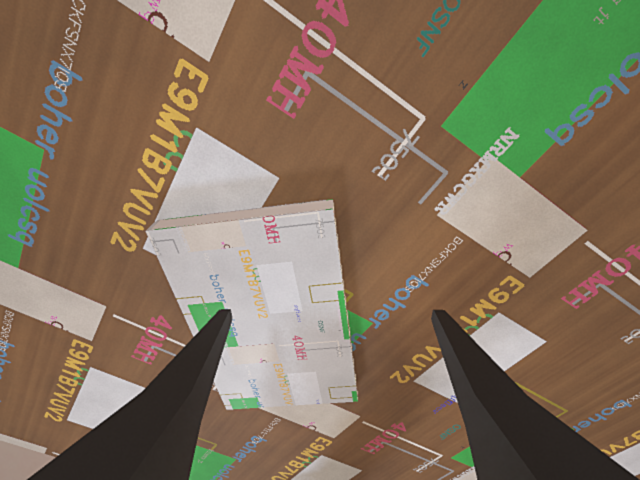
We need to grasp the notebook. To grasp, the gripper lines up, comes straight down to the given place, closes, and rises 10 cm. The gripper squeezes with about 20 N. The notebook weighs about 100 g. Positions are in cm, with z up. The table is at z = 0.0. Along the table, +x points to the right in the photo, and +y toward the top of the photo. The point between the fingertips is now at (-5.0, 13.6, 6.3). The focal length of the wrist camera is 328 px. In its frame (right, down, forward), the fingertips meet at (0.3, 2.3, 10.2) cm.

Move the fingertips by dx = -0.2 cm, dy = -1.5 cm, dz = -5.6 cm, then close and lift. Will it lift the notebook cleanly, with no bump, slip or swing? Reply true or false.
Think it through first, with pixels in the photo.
Open fingertips: (261, 257) and (390, 256)
Their height above the table: 0.7 cm
Way in: a finger hits the notebook at (260, 265).
Answer: false
